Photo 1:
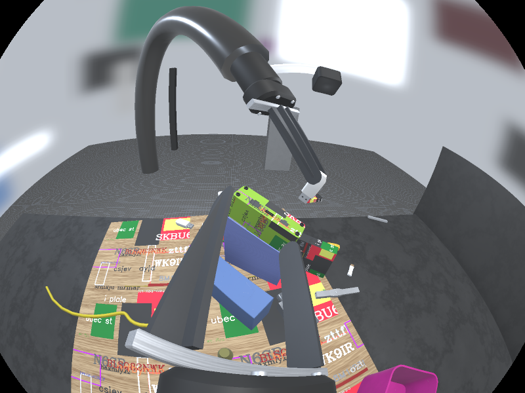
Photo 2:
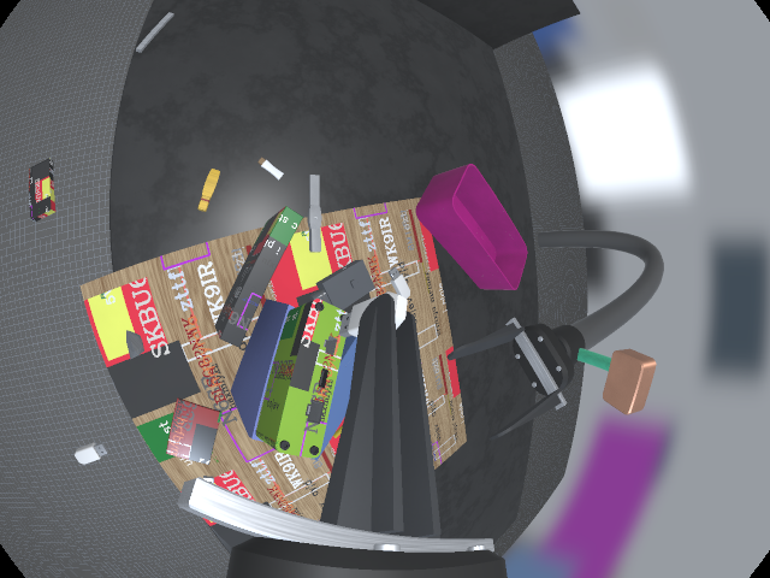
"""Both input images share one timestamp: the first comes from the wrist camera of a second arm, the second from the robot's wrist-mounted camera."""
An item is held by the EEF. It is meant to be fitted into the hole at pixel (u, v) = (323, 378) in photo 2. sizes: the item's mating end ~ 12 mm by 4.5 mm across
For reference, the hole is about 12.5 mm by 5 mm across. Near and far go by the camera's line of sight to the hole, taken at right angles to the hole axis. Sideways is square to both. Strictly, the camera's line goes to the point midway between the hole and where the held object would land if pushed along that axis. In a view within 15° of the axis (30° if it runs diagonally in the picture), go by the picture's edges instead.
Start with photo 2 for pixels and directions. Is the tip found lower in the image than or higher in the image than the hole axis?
Higher
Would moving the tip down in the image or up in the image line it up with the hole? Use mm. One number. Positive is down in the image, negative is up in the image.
29.9
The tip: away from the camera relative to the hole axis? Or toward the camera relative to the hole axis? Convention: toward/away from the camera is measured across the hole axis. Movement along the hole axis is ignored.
Toward
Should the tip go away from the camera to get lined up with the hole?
Yes
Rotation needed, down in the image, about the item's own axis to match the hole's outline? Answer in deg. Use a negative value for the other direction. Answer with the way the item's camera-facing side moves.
1
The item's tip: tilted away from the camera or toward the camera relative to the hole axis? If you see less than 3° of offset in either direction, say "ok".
ok
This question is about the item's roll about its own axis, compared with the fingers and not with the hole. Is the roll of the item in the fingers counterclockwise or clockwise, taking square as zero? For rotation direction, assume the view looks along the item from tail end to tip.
Counterclockwise
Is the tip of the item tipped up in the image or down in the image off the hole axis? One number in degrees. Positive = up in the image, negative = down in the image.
-3
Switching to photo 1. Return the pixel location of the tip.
(302, 200)
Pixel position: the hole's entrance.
(269, 213)
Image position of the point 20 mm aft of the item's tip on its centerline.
(311, 189)
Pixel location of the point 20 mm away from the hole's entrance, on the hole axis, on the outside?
(275, 202)
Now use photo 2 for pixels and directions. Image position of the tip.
(343, 326)
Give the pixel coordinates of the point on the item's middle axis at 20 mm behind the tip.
(366, 318)
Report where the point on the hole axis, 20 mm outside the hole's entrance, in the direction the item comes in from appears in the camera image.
(340, 378)
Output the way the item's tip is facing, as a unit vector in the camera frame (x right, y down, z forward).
[-0.69, 0.29, 0.66]
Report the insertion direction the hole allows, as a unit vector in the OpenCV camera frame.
[-0.68, 0.24, 0.70]
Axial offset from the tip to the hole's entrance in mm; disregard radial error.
34.2 mm
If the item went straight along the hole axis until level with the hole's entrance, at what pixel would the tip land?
(314, 333)
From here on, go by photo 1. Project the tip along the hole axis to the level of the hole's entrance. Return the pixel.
(290, 218)
